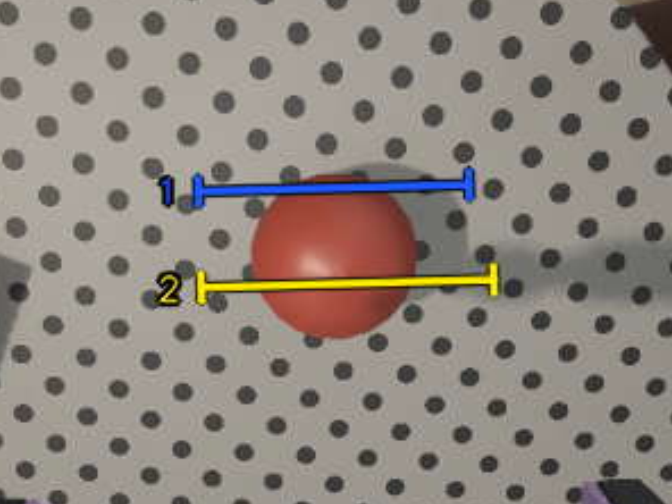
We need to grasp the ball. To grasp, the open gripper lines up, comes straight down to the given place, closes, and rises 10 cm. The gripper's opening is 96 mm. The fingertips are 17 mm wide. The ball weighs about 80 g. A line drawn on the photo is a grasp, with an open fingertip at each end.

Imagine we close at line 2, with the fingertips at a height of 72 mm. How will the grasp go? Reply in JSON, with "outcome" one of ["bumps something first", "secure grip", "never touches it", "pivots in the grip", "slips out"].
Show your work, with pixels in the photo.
Open fingertips: (201, 287) and (493, 279)
Way in: clear.
Between the pads: nothing. They close 9 mm short of it.
Answer: {"outcome": "never touches it"}
